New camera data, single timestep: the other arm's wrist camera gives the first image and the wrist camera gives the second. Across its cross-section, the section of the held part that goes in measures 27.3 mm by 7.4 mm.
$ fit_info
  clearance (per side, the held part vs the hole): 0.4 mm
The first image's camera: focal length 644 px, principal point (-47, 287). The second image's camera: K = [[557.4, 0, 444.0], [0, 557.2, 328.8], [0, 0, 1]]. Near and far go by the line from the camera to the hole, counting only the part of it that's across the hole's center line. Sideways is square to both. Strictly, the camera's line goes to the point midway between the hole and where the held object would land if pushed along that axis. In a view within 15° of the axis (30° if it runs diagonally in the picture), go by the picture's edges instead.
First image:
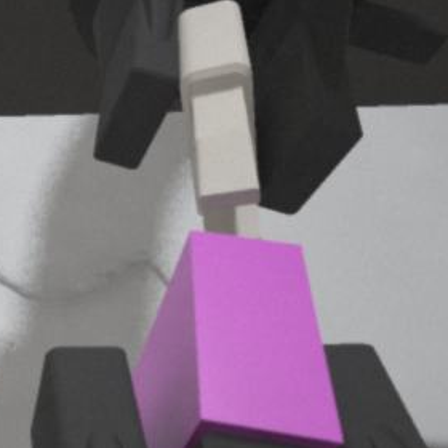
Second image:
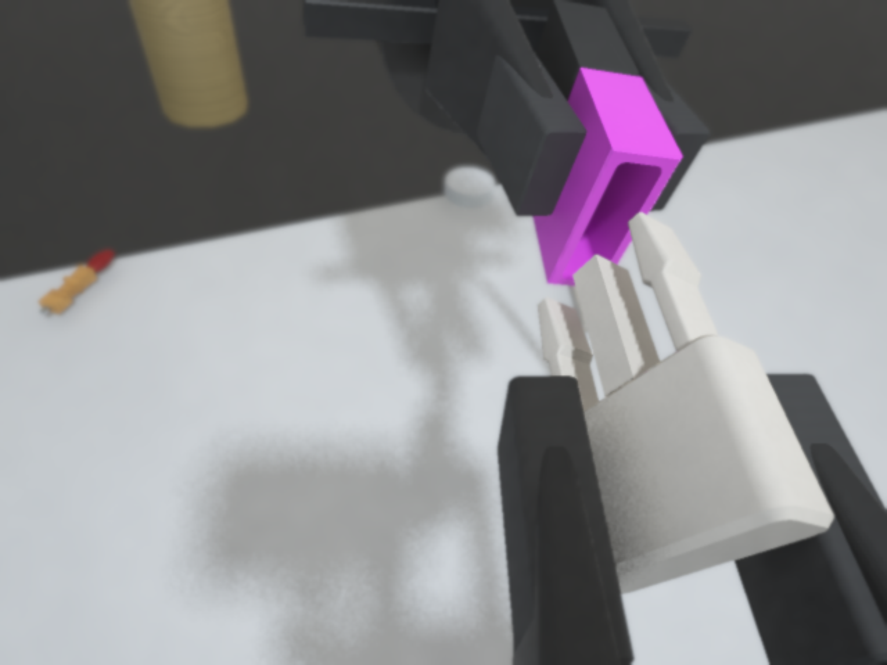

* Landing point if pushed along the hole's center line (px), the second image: (585, 222)
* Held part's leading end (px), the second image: (599, 270)
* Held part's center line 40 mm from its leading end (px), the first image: (216, 99)

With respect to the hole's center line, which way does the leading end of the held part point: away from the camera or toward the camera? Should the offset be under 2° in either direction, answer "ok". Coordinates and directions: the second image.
ok

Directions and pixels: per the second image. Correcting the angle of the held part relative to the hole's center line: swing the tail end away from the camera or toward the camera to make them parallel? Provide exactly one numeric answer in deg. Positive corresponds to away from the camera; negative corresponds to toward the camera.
0
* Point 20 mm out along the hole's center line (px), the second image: (636, 313)

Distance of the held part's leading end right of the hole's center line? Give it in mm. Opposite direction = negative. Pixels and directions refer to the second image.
-3.3

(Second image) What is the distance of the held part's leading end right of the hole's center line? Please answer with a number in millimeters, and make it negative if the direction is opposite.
-3.3

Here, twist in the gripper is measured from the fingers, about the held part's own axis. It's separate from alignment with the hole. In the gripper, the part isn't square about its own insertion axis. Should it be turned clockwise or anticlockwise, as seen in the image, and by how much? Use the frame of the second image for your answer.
anticlockwise, 31°
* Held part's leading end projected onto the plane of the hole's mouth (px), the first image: (241, 321)
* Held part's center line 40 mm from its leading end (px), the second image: (672, 507)
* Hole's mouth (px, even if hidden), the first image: (203, 320)

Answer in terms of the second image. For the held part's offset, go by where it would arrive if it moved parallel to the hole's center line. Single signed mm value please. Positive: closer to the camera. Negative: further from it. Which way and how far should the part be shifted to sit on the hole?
-3.5

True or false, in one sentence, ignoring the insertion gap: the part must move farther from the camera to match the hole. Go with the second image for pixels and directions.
True, it must move farther from the camera.
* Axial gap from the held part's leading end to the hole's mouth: 11.9 mm
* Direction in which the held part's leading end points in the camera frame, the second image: [-0.05, -0.79, 0.61]

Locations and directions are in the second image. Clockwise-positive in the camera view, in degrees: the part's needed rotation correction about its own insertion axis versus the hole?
-21°

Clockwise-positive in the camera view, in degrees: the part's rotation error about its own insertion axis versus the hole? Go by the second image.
21°
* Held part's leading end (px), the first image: (234, 256)
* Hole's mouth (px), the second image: (607, 228)
